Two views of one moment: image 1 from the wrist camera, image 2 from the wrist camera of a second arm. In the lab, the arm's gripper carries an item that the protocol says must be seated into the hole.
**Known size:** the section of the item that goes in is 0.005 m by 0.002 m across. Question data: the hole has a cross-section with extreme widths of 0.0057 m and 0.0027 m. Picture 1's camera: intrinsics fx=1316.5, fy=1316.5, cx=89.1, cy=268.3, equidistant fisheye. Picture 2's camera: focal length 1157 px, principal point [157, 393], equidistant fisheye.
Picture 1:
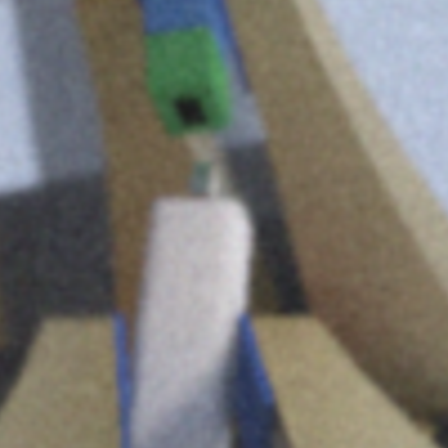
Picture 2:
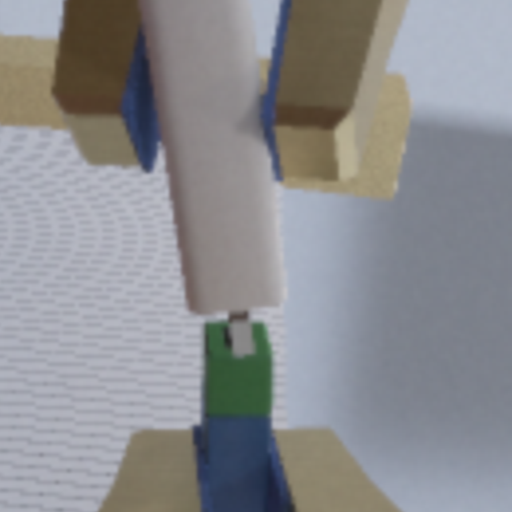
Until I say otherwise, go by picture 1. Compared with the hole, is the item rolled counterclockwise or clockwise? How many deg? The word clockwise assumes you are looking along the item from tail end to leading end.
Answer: Unclear from this view: somewhere between 23 deg clockwise and 18 deg counterclockwise. A closer look or another angle would help.

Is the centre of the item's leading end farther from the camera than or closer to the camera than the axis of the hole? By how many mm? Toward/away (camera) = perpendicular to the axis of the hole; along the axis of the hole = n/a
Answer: Farther, 7.9 mm

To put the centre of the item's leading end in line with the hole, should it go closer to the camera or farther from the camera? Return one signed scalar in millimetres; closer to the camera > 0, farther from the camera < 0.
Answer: 7.9

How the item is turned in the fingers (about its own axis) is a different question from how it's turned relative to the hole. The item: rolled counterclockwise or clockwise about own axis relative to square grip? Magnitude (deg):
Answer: Hard to tell from this view: probably between 21 deg clockwise and 20 deg counterclockwise. I'd look again from closer, or from another side.

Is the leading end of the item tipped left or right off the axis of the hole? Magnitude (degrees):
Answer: Right, 8 deg

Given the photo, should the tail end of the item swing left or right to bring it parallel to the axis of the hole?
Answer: Right

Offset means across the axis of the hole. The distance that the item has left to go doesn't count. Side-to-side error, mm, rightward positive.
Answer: 1.4 mm

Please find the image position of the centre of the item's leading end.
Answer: [206, 171]

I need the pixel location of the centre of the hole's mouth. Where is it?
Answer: [190, 111]

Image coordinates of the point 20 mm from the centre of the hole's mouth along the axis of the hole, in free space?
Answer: [198, 296]

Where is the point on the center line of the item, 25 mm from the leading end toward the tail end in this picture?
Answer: [181, 400]

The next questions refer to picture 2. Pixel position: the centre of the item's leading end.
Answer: [243, 345]

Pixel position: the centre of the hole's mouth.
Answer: [237, 337]

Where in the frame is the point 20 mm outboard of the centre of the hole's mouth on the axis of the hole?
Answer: [240, 149]

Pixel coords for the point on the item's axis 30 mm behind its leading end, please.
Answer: [200, 35]

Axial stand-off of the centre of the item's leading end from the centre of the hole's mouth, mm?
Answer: 2.7 mm

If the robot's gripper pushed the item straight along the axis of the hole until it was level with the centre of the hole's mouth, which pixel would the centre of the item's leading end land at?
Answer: [242, 370]

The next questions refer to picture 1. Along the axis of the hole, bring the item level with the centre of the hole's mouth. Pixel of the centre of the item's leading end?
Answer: [205, 149]
